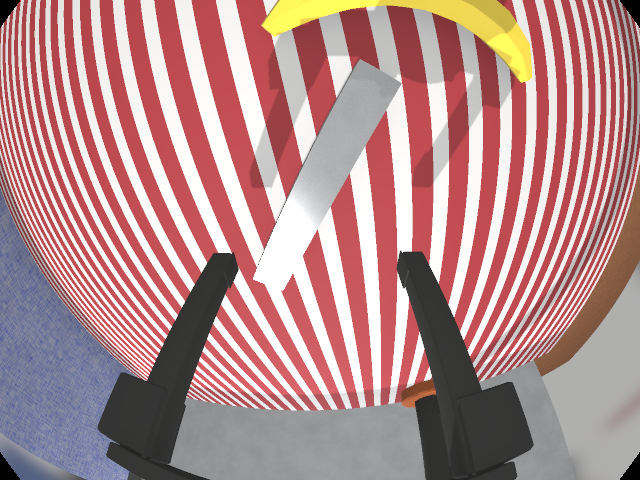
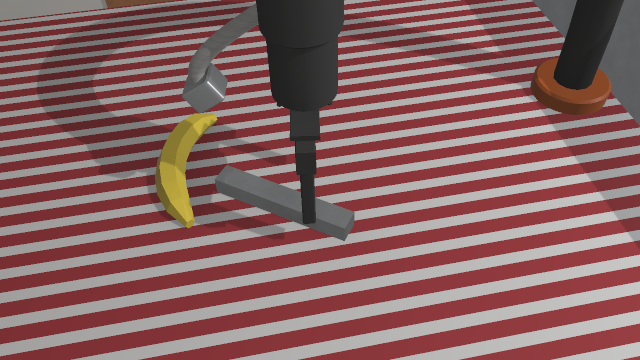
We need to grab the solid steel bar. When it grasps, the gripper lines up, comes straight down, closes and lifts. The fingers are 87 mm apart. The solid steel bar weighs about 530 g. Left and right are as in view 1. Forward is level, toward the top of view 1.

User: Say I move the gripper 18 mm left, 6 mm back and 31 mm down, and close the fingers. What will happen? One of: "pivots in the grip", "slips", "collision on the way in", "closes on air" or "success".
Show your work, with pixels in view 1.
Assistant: Open fingertips: (228, 238) and (358, 237)
Their height above the table: 11 mm
Way in: clear.
The fingers overlap it by 9 mm from their tips.
Width at the pads: 31 mm
Once gripped, the pads press on it about 20° from head-on.
Weight: about 530 g
Center of mass: (313, 189), 37 mm horizontally from the middle of where it's gripped
That's more twist than the pads can resist.
Answer: pivots in the grip
